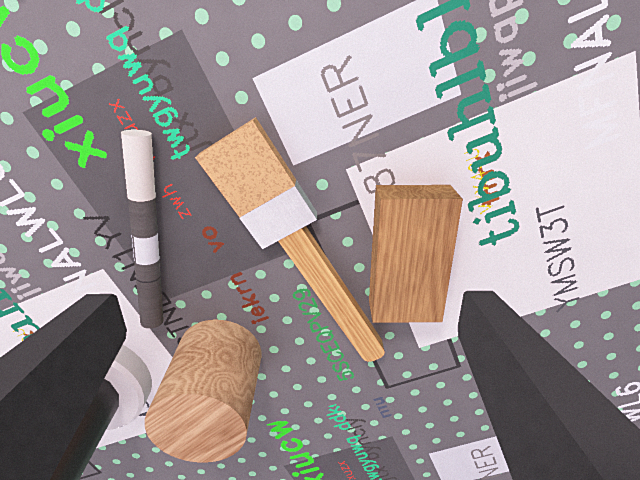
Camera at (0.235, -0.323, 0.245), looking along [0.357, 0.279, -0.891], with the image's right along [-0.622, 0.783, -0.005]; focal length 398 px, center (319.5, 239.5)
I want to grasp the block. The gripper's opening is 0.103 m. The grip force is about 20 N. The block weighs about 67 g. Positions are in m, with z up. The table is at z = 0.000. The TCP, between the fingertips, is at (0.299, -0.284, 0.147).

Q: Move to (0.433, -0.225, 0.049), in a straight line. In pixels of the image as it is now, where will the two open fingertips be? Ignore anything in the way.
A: (178, 391) and (328, 391)

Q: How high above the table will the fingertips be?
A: 0.049 m

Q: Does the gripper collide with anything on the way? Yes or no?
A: Yes
